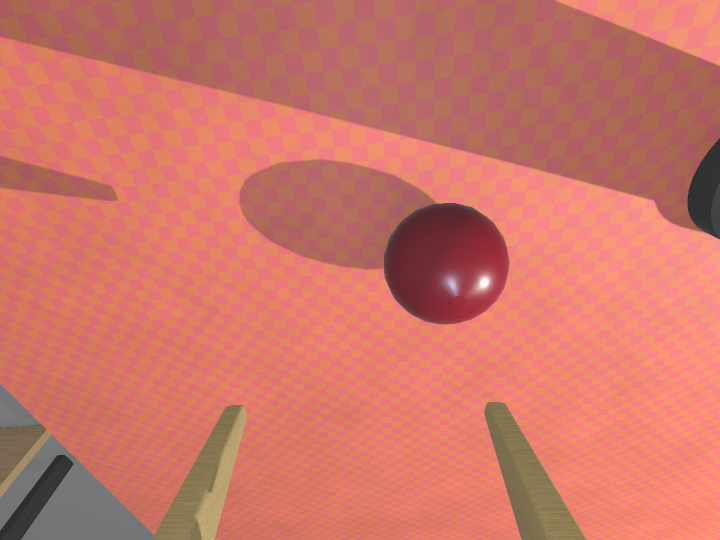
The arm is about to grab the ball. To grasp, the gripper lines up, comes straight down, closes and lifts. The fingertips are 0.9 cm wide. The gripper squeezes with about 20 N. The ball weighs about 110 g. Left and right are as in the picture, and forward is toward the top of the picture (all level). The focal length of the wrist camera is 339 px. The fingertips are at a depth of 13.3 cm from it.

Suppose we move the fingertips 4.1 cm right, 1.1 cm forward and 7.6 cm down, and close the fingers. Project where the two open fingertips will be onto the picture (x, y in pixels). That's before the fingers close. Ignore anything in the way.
(352, 279) and (519, 277)

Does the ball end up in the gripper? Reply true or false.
true
